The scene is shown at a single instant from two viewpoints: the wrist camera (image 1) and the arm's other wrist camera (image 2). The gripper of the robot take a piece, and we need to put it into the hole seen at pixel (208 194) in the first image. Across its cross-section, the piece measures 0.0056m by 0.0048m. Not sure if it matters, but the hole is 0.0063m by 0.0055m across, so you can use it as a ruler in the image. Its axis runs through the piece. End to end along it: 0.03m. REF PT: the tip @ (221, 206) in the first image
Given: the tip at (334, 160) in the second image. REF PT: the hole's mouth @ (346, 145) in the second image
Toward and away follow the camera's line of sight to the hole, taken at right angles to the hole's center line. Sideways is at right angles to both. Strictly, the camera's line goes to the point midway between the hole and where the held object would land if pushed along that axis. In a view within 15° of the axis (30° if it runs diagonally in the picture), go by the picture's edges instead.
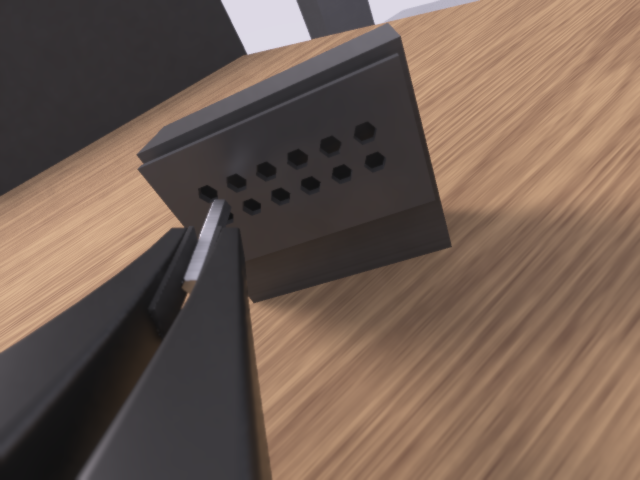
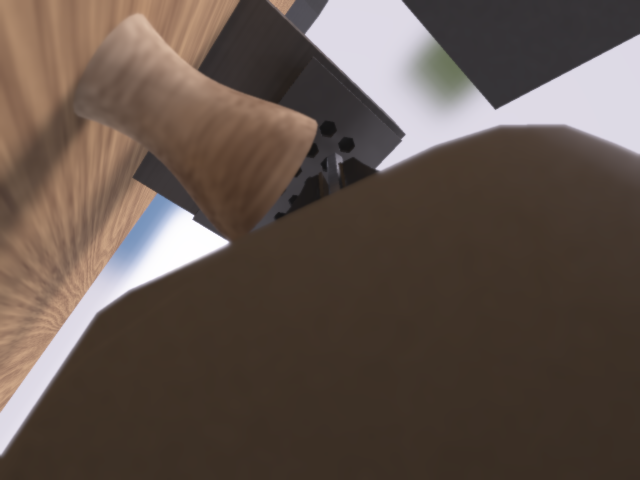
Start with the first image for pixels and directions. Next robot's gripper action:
Swing the piece's tail end 2° left, pivoting on its tip. Turn it 23° counterclockwise, as seen from its tail end. Move the piece 5 mm left and 3 mm to the far side. Then push it straight in.
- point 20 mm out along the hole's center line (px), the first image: (186, 236)
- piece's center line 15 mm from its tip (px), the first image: (209, 240)
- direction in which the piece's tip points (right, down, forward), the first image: [-0.03, -0.62, 0.78]
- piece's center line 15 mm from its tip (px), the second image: (336, 178)
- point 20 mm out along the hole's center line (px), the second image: (354, 165)
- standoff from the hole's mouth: 7 mm
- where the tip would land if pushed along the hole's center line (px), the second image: (332, 153)
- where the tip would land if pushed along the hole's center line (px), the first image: (227, 193)
